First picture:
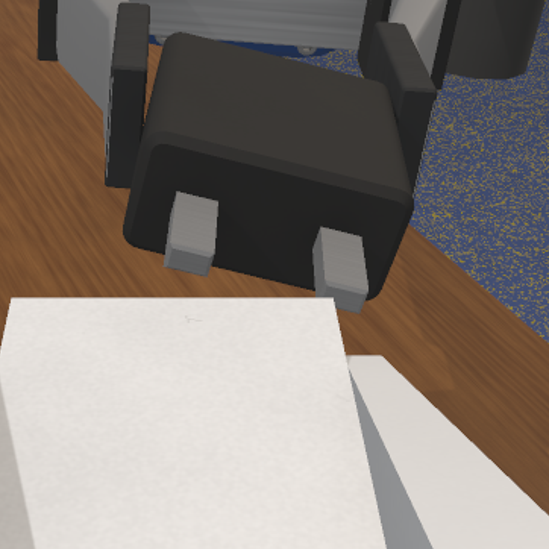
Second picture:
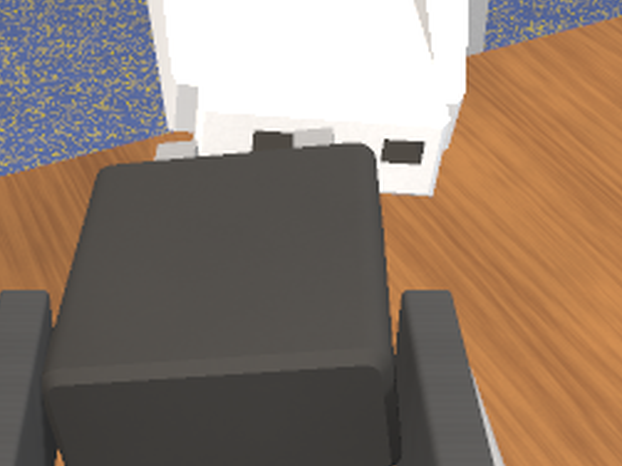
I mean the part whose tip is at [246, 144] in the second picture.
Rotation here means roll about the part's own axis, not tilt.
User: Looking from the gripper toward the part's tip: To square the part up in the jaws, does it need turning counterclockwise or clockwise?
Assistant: clockwise
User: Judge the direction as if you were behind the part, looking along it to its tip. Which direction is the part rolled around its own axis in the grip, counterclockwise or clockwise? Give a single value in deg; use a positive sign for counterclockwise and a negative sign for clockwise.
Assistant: +8.9
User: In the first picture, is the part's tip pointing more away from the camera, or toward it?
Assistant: toward
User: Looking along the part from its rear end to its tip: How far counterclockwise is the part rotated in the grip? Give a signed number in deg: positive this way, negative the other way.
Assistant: +8.9
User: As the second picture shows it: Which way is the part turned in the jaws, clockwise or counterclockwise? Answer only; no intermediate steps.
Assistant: counterclockwise
